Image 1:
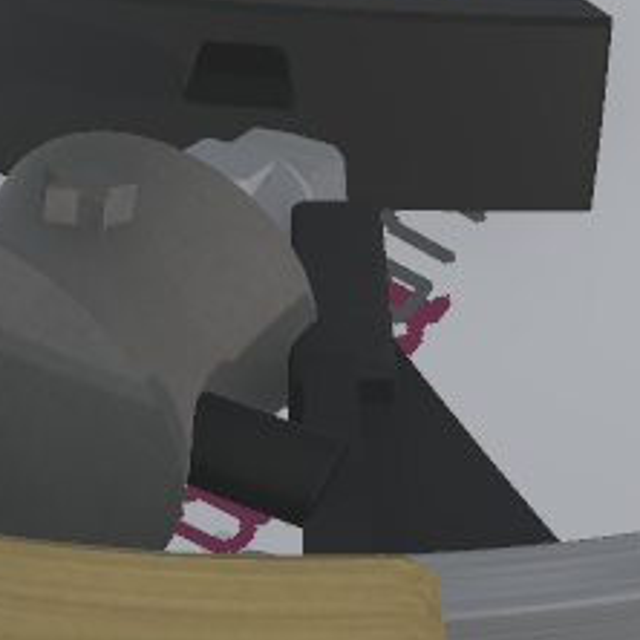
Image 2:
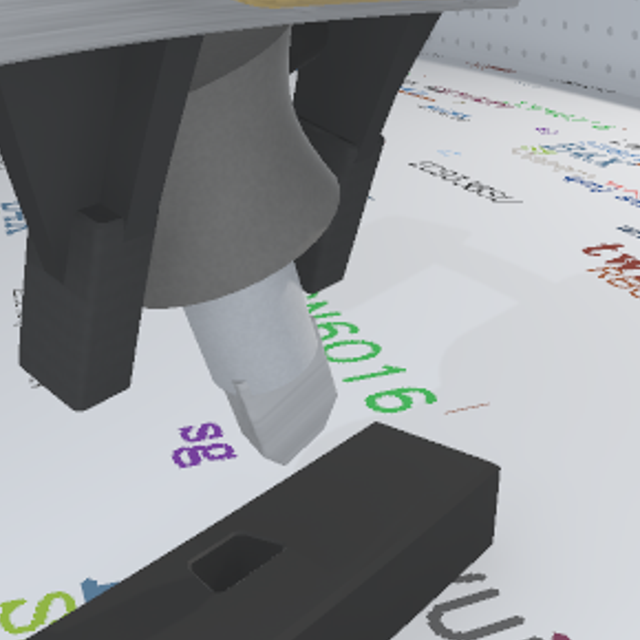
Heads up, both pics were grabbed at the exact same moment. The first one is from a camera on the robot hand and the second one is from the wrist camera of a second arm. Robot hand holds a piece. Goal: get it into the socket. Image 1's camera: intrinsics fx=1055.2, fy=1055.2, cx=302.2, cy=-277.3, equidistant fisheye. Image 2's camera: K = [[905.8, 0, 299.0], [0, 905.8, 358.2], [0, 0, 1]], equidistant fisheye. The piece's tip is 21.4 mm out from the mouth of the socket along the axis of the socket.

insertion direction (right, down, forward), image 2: [0.03, 0.91, 0.41]
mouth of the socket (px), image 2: (233,557)
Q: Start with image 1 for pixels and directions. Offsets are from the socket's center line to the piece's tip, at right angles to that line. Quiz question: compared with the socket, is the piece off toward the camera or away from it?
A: Away from it
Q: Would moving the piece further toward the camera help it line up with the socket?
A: Yes
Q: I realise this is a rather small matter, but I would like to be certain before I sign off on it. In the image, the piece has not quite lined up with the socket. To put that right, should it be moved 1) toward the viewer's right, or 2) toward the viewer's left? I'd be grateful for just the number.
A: 2
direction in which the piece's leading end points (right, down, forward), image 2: [0.23, 0.72, 0.65]
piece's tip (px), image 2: (293,439)
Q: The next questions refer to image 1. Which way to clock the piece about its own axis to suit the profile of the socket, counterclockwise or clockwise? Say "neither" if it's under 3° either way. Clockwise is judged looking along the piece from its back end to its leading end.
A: counterclockwise
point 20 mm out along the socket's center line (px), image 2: (225,462)
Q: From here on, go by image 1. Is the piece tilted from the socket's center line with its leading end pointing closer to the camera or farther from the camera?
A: closer
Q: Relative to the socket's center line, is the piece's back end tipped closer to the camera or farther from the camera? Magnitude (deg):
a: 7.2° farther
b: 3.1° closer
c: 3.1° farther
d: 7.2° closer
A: c
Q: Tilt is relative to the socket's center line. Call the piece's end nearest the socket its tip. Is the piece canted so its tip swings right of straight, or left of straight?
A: Right
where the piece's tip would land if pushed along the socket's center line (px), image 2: (297,541)
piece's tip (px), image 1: (307,158)
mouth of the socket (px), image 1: (238,76)
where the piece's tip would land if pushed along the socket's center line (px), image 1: (307,115)
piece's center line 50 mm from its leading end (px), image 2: (206,194)
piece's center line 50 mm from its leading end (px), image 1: (115,310)
